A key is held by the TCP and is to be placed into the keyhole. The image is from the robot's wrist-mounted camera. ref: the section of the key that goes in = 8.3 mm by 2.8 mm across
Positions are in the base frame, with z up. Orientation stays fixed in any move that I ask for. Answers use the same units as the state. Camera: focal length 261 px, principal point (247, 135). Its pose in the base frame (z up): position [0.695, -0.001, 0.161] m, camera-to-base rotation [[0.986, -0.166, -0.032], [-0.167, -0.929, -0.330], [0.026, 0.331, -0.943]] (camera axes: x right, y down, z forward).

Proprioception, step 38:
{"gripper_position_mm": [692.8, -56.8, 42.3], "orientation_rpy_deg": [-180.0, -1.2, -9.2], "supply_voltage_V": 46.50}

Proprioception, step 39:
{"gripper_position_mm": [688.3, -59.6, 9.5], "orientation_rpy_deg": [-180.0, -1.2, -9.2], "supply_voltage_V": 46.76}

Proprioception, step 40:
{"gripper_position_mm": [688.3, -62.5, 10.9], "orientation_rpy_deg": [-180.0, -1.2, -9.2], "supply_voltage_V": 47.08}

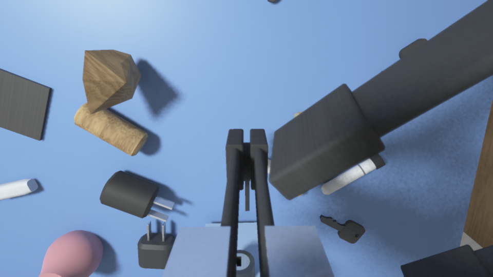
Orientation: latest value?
[-180.0, -1.2, -9.2]
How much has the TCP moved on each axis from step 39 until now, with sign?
[0.0, -2.9, 1.4]
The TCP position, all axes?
[688.3, -62.5, 10.9]
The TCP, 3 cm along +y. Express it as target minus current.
[0.0, 30.0, 0.0]
